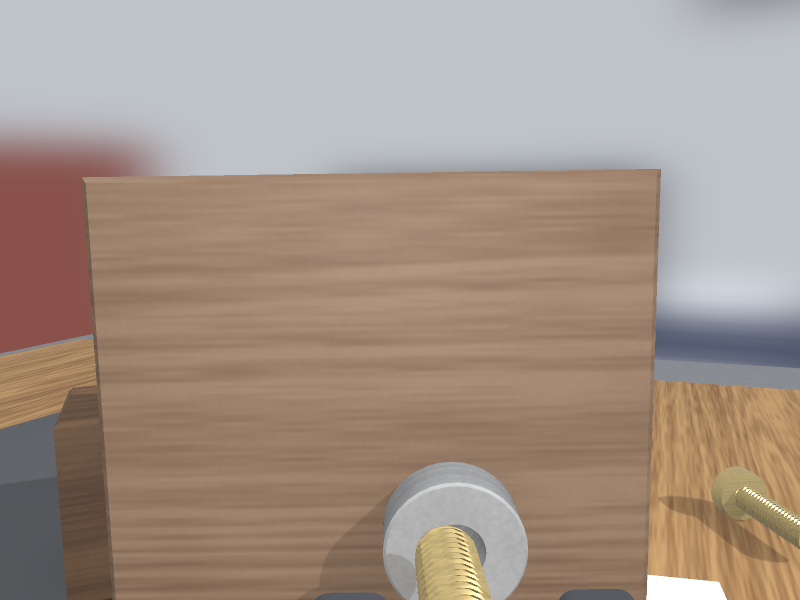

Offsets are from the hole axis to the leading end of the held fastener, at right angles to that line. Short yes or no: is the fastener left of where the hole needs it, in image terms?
Yes
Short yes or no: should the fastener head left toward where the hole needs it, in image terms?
No
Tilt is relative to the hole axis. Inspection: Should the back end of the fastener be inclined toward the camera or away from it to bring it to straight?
The back end should be inclined 1.5° away from the camera.
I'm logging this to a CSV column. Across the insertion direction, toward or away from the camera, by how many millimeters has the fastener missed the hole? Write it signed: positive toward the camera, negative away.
3.1
